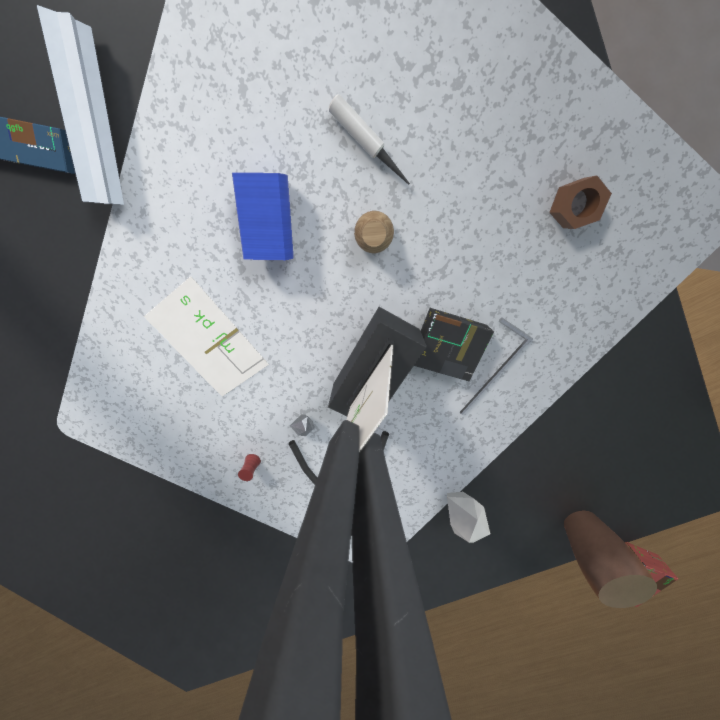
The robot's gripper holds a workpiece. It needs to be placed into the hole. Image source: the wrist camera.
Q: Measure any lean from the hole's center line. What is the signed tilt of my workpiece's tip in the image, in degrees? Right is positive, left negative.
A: 5°
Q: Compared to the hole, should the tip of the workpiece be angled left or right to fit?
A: Left.
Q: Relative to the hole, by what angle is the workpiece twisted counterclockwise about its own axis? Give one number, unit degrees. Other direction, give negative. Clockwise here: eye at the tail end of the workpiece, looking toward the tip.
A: -1
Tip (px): (370, 377)
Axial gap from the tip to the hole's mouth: 2.2 mm
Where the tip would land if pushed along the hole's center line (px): (370, 375)
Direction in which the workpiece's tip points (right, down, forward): [0.12, -0.36, 0.92]
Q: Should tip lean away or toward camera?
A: toward
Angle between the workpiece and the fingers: 8 deg
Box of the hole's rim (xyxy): [350, 345, 390, 405]
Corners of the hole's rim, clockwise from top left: (388, 345), (390, 346), (351, 405), (350, 404)
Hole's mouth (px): (369, 376)
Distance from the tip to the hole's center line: 1.4 mm
